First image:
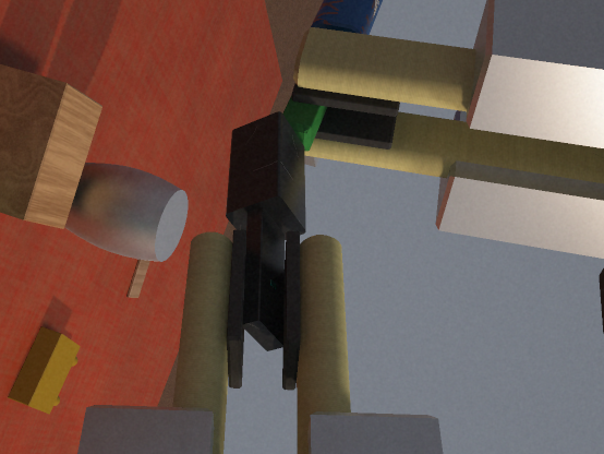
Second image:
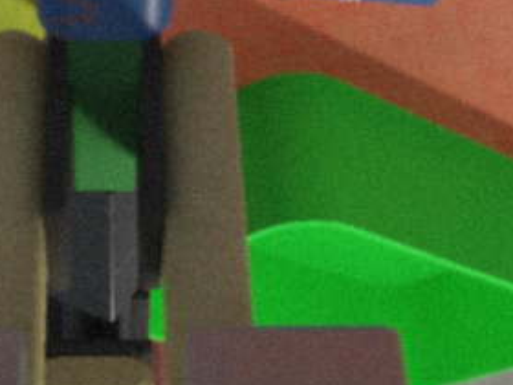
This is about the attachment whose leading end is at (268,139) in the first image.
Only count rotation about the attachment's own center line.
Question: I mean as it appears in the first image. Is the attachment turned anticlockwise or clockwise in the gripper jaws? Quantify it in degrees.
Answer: 29° anticlockwise

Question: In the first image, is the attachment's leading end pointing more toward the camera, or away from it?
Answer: Away

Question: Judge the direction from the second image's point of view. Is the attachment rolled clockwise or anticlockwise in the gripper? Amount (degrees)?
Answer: 29° clockwise

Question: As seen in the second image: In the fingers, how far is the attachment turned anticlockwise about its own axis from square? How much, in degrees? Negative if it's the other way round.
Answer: -29

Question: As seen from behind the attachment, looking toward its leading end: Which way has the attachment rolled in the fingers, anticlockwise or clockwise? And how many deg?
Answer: 29° anticlockwise
